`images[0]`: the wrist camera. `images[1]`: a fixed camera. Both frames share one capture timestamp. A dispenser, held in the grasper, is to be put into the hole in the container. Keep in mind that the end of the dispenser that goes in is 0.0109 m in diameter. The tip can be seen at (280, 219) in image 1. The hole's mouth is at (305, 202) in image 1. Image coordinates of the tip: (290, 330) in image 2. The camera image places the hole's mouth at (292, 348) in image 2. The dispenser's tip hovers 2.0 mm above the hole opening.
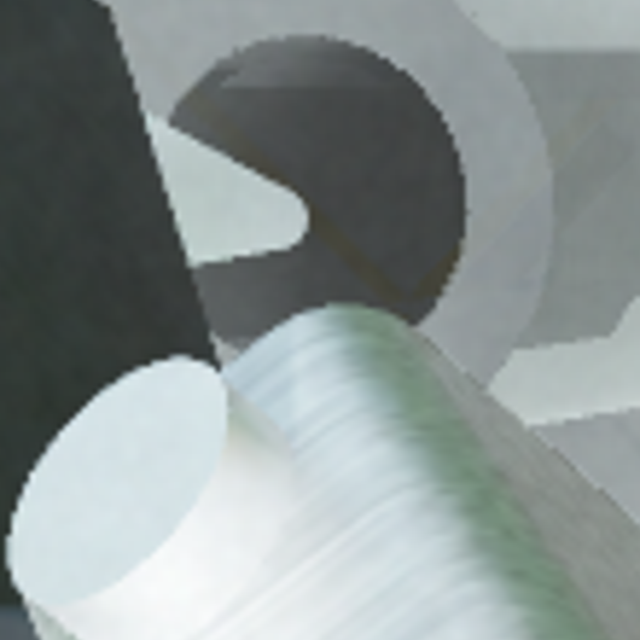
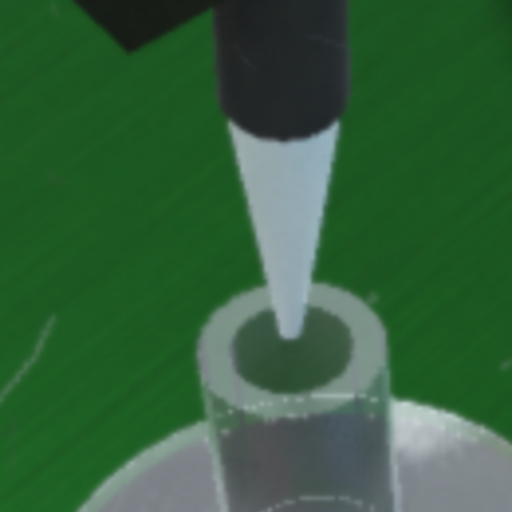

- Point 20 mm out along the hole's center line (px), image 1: (88, 214)
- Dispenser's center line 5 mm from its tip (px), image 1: (225, 210)
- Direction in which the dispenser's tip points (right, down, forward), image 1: [0.55, 0.15, 0.82]
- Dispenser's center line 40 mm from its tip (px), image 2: (282, 50)
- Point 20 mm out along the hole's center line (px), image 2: (275, 207)
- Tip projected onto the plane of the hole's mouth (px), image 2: (291, 344)
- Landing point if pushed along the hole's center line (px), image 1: (299, 218)
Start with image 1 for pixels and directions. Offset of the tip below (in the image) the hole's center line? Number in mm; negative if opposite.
1
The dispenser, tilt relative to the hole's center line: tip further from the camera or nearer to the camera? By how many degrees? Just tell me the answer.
Nearer, 1.2°
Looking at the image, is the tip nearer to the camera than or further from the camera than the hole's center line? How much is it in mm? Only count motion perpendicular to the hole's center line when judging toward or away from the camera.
0 mm
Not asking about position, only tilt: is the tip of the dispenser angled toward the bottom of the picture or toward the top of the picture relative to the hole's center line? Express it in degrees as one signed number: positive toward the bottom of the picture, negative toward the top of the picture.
5.2
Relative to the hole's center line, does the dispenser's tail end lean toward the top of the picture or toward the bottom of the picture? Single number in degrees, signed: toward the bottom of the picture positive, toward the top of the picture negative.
-5.2
